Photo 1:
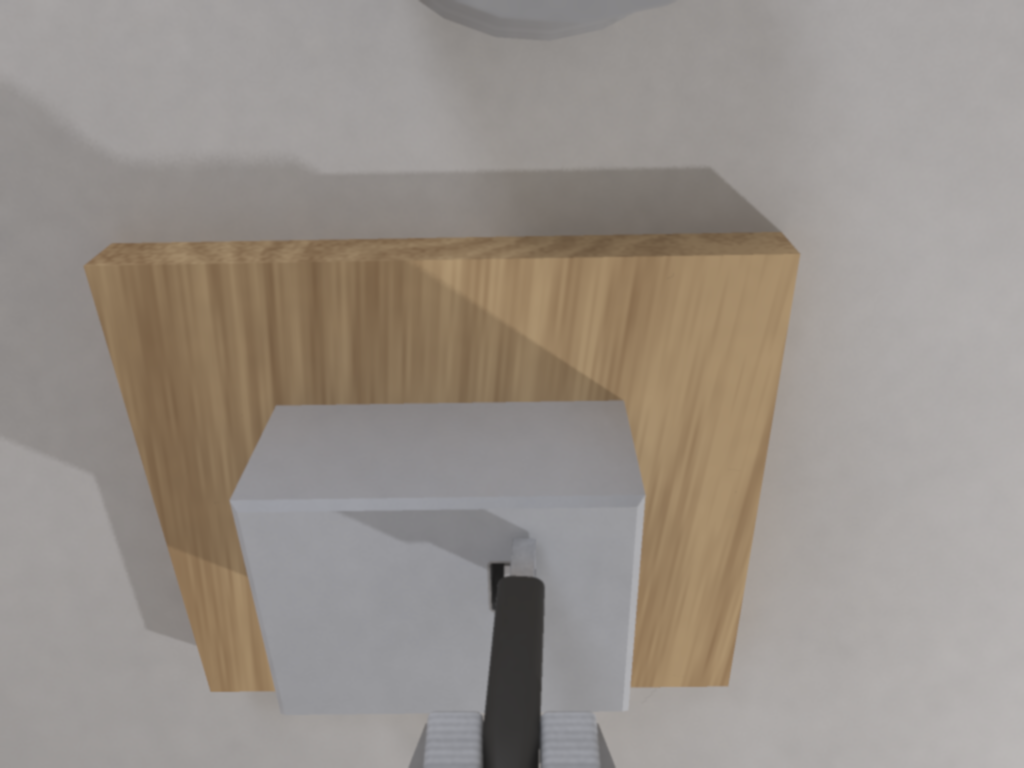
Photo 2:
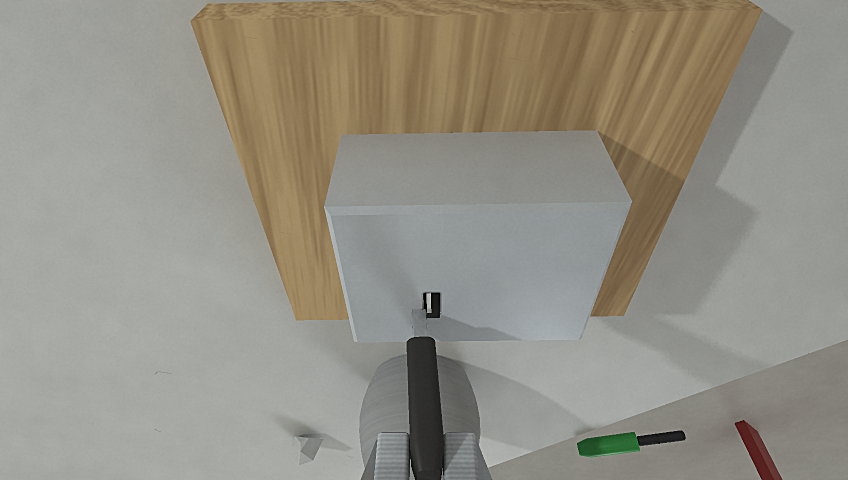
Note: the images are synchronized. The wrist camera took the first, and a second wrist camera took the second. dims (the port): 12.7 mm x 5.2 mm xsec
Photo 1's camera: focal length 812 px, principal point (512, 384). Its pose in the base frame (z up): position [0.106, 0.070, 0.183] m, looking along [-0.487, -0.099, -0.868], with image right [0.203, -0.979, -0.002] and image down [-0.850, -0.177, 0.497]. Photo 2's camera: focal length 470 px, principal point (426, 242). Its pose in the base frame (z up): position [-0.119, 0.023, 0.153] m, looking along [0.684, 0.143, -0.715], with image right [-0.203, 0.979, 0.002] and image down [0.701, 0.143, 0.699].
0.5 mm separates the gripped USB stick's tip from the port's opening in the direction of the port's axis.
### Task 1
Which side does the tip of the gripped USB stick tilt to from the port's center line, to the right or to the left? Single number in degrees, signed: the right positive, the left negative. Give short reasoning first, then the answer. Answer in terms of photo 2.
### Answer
Tip at (419, 321)
30 mm back along its center line: (424, 408)
If it were straight, that would be at (418, 410)
The difference has a component of 6.4 px to the right
At about 3.67 px/mm, that's 6.4 / 3.67 = 1.7 mm
Its rear end leans asin(1.7 / 30) = 3° that way, so its tip points to the left
So: -3
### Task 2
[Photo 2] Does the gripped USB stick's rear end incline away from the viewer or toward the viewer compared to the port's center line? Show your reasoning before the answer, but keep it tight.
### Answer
If it were straight, the gripped USB stick would be seen about 54° from end-on
It's seen about 52° from end-on
Its rear end leans 54 - 52 = 2° toward the viewer, so its tip points away from the viewer
So: toward
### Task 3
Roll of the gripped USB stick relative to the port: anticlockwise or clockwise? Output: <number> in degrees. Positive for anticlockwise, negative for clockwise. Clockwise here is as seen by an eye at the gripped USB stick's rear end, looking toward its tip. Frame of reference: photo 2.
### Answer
-1
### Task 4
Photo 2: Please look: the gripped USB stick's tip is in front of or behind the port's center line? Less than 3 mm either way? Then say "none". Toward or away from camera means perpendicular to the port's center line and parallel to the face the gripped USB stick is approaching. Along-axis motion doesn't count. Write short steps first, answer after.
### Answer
Photo 2: tip at (419, 321), port at (431, 305)
Photo 1: tip at (524, 560), port at (503, 587)
Let g be the gap along the axis, d the offset away from photo 2's camera, and s the offset to the right in photo 2
s ≈ -4.0 mm
In photo 2 it looks 4.8 mm out along the axis: 0.79 g + 0.62 d + 0.01 s = 4.8
In photo 1 it looks -5.0 mm out along the axis: 0.69 g - 0.72 d + 0.01 s = -5.0
Solving: g = 0.4 mm, d = 7.3 mm
So: behind
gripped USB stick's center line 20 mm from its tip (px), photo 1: (518, 643)
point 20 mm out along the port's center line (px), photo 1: (502, 667)
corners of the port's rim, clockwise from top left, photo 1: (489, 562), (516, 562), (517, 610), (491, 610)
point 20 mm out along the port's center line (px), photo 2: (432, 362)
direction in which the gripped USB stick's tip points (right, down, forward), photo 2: [-0.06, -0.67, 0.74]
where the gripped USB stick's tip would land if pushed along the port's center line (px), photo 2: (419, 319)
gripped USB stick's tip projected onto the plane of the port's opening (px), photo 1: (524, 559)
